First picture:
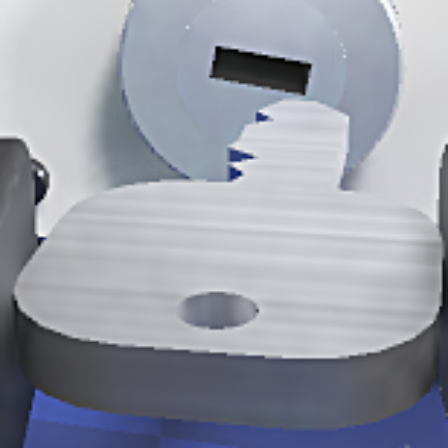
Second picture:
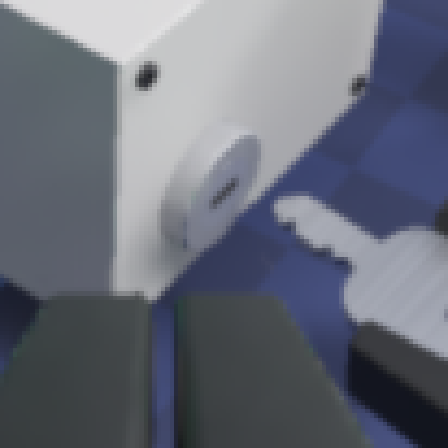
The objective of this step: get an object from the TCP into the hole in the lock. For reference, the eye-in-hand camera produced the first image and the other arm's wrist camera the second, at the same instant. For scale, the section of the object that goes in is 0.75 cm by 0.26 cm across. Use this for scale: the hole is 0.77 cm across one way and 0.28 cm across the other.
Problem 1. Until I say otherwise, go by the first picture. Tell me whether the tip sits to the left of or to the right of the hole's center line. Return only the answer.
right
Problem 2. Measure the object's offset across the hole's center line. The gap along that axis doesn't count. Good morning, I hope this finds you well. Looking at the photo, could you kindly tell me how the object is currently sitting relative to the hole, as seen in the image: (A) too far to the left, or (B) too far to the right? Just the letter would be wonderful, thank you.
B
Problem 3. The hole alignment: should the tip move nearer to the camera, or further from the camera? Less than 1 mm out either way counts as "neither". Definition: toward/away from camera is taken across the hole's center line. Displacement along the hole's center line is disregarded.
neither
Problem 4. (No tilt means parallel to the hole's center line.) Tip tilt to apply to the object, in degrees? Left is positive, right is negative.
+7.0°
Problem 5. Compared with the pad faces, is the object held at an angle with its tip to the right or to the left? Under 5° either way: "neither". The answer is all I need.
right
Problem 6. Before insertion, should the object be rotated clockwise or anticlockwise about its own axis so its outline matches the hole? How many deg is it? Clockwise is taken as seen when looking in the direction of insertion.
clockwise, 10.7°
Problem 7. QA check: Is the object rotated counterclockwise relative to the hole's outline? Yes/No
Yes
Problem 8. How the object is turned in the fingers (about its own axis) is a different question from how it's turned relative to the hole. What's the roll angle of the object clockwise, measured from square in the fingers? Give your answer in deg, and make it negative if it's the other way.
0.4
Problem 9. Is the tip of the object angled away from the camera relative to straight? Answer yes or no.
yes
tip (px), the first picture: (300, 117)
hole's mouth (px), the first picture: (260, 70)
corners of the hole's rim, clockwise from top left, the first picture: (216, 45), (312, 63), (305, 95), (209, 77)
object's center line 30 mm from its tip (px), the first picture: (235, 294)
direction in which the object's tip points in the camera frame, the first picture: [0.16, -0.23, 0.96]
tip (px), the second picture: (279, 206)
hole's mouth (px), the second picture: (224, 193)
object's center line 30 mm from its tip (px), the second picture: (427, 301)
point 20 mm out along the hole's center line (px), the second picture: (326, 249)
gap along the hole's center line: 9.0 mm
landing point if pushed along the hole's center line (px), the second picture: (234, 181)
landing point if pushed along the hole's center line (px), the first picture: (299, 74)
